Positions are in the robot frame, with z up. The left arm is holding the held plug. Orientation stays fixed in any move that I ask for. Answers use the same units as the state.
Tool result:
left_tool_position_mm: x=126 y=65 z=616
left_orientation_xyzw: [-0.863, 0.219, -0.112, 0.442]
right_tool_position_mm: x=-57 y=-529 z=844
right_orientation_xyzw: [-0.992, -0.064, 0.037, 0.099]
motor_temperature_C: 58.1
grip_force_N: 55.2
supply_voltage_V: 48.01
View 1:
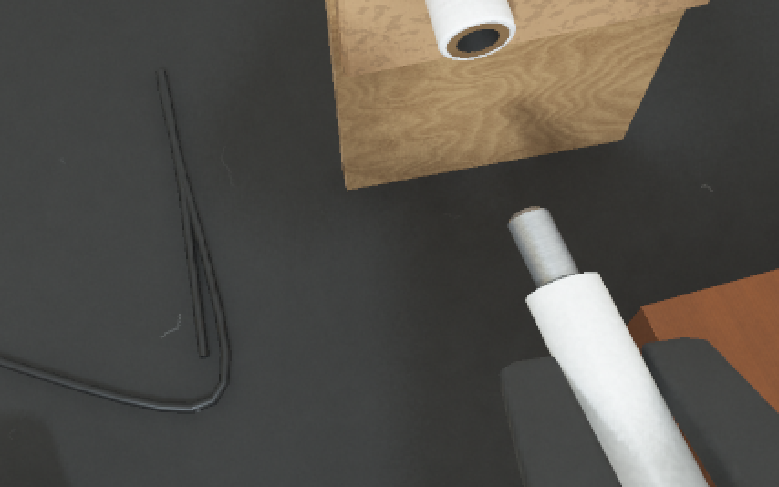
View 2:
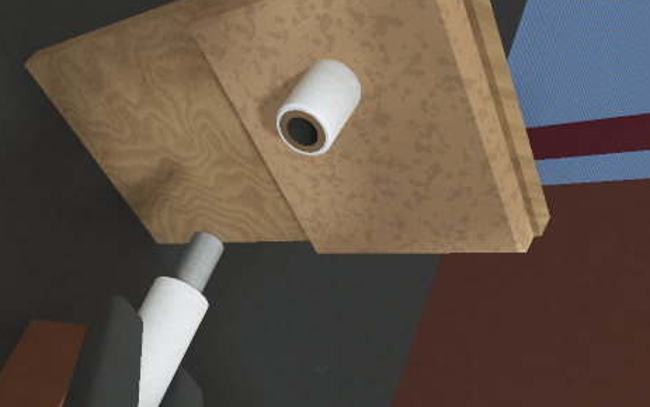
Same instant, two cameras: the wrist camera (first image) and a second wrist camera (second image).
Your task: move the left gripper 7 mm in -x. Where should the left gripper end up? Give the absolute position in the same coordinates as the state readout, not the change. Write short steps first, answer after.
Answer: Now at x=126 y=65 z=616
Move by x=-7 y=0 z=0
x: 126 - 7 = 119
y: 65 + 0 = 65
z: 616 + 0 = 616
Final answer: x=119 y=65 z=616
